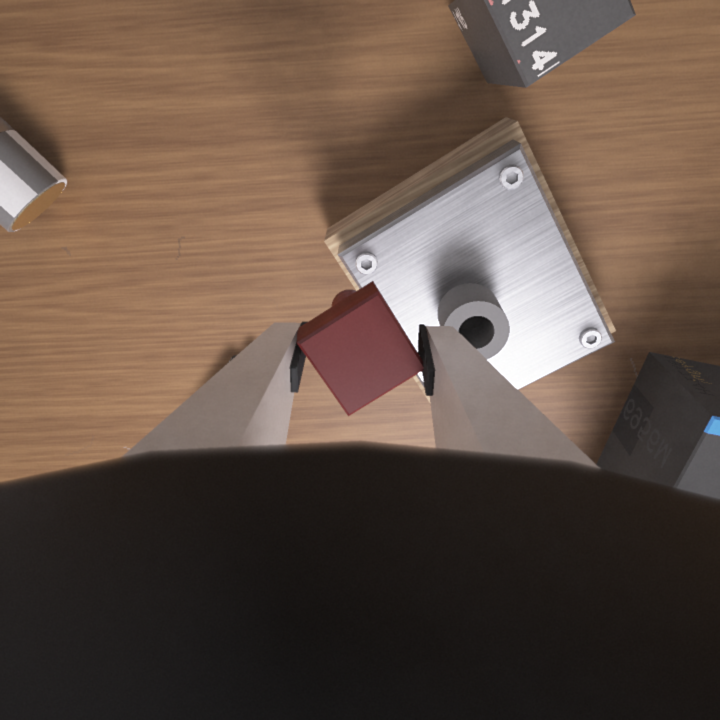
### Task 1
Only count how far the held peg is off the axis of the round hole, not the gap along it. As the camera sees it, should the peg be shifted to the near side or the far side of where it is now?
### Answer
the far side
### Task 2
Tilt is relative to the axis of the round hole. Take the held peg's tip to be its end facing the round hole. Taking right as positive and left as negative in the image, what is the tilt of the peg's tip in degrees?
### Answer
-6.9°
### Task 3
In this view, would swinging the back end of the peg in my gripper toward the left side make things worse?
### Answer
No
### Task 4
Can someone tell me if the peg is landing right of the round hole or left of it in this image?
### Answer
It's landing left of it.
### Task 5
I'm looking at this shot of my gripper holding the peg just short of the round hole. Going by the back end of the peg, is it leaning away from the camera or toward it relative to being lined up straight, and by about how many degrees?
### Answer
Toward the camera, 6.9°
